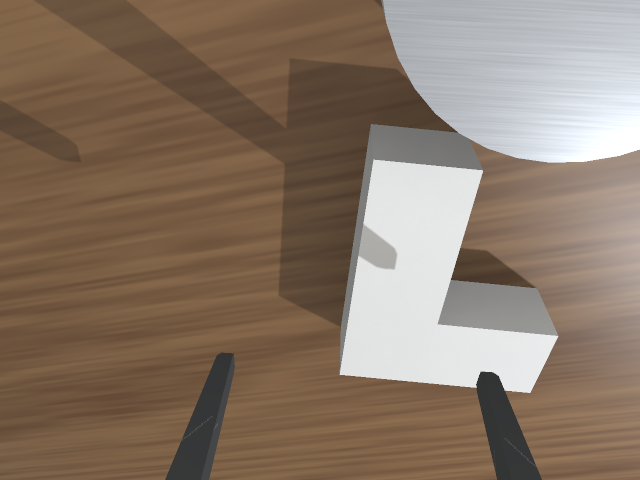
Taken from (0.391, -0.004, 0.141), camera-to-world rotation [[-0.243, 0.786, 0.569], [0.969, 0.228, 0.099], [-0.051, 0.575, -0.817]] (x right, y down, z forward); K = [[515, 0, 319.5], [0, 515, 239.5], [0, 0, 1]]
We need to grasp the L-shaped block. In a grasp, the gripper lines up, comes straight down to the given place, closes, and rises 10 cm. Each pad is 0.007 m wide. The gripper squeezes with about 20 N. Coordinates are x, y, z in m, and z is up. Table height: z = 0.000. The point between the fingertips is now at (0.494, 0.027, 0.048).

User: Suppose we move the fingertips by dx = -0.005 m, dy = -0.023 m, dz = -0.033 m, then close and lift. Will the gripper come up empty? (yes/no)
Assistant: yes
